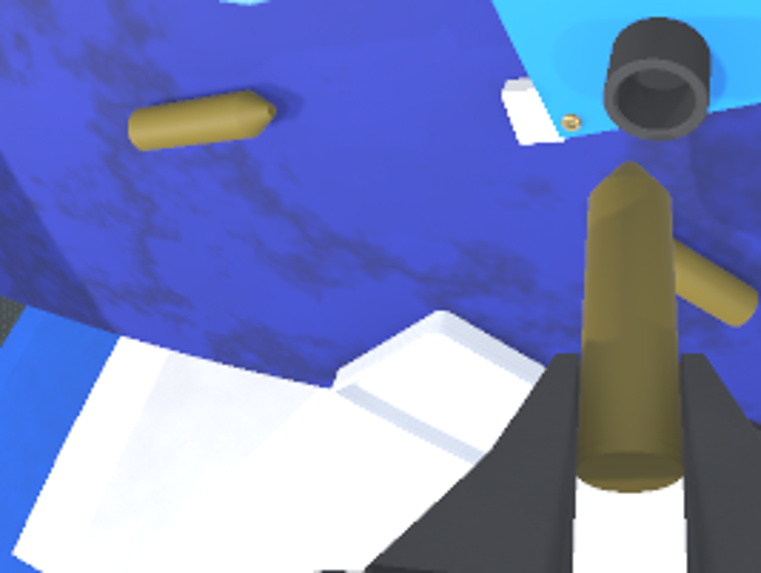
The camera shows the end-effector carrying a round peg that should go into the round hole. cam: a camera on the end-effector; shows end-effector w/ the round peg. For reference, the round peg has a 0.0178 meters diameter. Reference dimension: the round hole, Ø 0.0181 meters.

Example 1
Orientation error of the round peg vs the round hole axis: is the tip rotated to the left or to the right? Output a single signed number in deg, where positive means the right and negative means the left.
-6
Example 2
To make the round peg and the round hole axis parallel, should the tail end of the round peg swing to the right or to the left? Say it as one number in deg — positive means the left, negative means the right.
6
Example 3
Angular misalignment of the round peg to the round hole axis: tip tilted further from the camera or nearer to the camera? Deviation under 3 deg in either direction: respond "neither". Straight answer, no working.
neither
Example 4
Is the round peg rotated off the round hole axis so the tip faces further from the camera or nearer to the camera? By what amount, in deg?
Further, 1 deg
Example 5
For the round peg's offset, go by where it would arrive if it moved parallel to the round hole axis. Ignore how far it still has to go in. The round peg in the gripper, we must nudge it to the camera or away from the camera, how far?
To the camera, 10 mm.
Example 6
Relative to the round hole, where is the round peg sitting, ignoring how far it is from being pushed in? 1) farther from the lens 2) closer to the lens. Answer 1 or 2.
1
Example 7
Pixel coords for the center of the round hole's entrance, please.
(655, 102)
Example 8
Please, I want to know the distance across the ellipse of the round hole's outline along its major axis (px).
80 px
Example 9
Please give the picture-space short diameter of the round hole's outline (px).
60 px
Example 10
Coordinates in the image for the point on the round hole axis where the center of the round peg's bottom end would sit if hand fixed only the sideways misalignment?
(651, 137)
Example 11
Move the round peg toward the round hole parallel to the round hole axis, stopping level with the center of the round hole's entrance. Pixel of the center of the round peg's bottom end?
(634, 133)
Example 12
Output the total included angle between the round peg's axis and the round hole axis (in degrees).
6 deg
